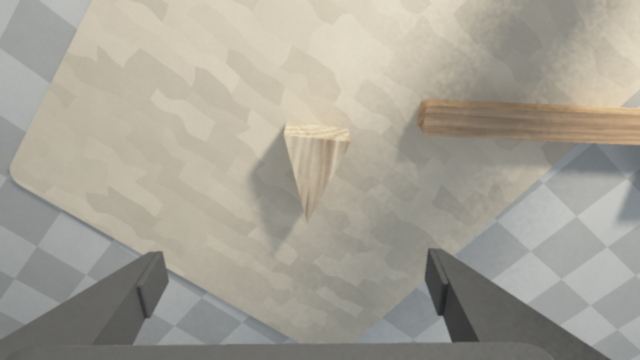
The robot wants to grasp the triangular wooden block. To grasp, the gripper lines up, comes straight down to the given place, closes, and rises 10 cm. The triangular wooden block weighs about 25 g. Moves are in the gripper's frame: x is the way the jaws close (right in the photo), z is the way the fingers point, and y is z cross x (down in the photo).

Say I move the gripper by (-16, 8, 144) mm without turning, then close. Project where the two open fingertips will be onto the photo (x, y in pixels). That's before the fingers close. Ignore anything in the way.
(217, 148) and (353, 147)

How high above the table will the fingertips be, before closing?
16 mm

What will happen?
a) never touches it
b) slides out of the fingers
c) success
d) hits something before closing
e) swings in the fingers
c
